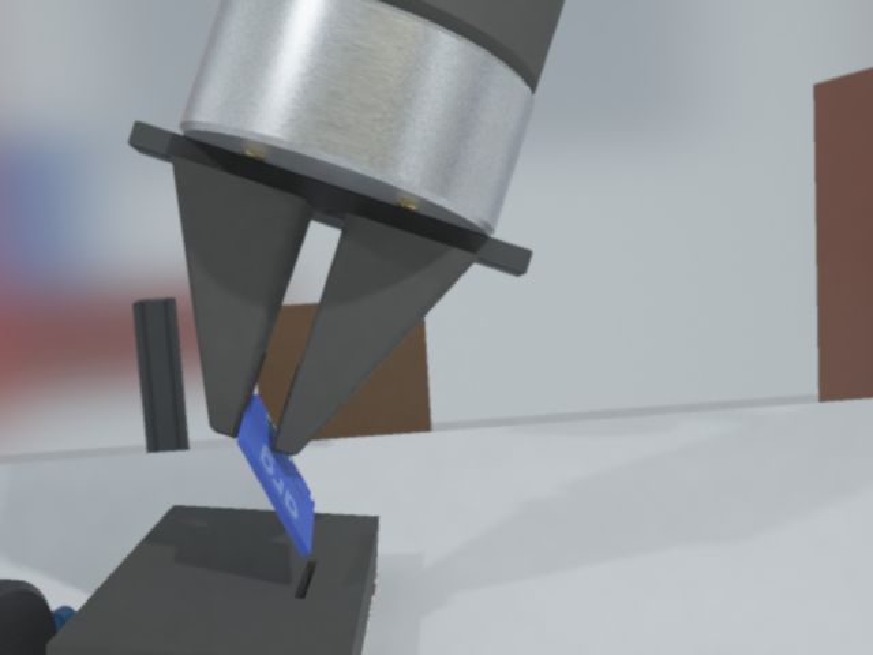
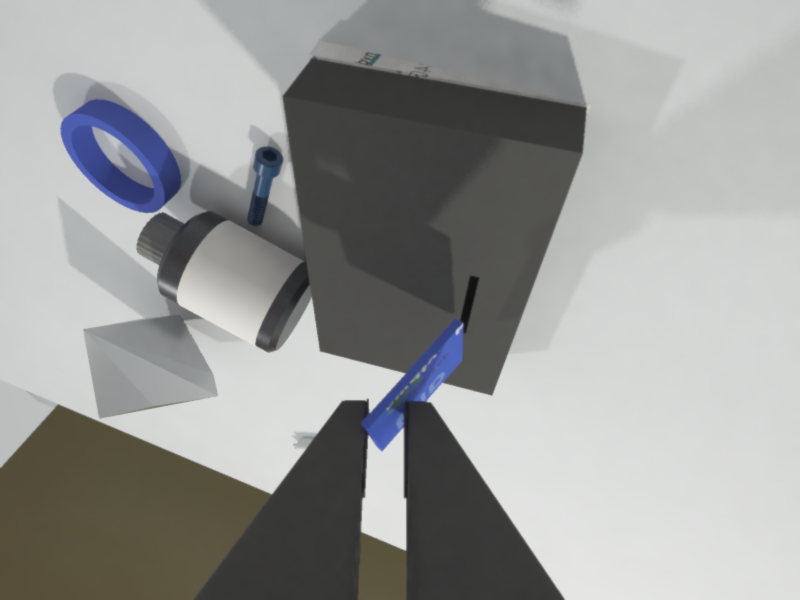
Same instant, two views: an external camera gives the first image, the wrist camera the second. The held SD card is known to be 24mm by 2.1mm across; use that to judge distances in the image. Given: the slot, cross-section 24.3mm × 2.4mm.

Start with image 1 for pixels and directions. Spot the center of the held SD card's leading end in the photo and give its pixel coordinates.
[309, 527]
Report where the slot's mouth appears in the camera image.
[306, 578]
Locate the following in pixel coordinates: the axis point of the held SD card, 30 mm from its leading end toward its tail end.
[250, 423]
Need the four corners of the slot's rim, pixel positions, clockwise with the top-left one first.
[307, 560], [317, 561], [304, 599], [293, 598]
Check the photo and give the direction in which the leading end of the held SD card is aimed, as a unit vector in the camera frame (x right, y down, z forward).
[0.40, 0.85, 0.34]
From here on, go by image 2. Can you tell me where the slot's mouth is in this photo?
[467, 306]
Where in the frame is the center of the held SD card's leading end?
[459, 340]
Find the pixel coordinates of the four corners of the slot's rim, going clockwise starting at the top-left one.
[469, 275], [479, 277], [465, 333], [457, 331]
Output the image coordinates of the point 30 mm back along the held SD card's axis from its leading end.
[377, 432]
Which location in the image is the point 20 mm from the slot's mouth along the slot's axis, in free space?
[452, 369]
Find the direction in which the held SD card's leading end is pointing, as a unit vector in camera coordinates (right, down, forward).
[0.67, -0.69, 0.28]
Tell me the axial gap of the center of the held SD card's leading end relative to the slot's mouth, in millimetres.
12.0 mm
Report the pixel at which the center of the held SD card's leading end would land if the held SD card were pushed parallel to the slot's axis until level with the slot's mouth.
[468, 303]
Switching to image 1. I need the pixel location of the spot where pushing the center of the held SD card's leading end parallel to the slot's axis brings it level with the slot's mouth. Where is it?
[307, 577]
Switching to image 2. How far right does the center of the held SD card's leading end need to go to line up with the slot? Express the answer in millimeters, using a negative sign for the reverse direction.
0.0
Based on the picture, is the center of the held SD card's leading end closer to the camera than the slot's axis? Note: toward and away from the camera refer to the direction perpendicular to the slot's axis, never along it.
yes
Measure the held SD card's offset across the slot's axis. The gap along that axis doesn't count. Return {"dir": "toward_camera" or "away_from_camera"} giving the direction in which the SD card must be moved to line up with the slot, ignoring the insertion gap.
{"dir": "away_from_camera"}
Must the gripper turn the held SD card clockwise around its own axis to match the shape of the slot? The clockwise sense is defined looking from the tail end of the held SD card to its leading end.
yes
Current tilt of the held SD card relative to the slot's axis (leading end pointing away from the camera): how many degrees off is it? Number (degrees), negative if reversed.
-15
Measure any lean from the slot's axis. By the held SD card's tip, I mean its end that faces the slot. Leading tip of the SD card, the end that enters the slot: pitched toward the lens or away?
Toward the lens
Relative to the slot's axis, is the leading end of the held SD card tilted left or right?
right
